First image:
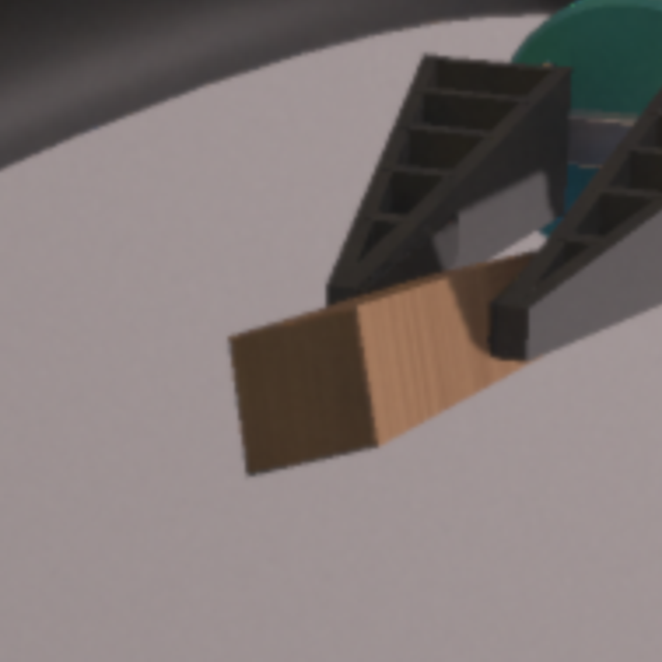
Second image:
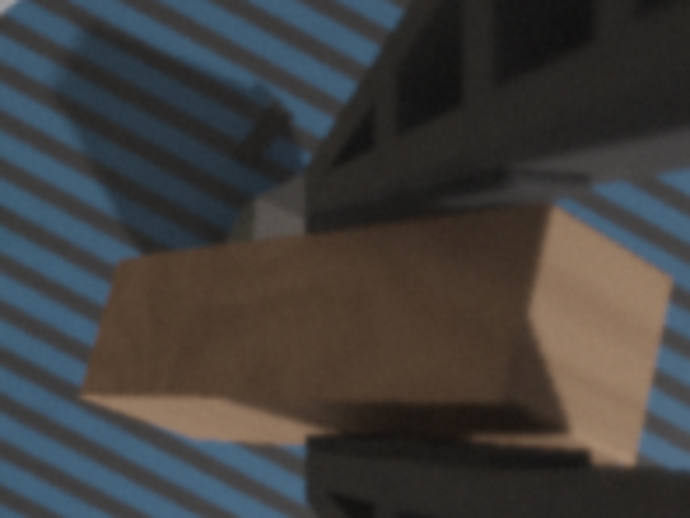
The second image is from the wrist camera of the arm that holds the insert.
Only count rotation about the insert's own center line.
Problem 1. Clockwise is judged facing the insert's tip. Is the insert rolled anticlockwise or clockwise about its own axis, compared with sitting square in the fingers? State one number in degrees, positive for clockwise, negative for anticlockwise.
-18.4
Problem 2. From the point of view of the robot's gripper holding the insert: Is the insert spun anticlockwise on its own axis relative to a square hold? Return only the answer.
no
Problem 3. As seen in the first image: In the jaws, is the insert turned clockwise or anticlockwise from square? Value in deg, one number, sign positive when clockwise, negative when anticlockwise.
-18.4
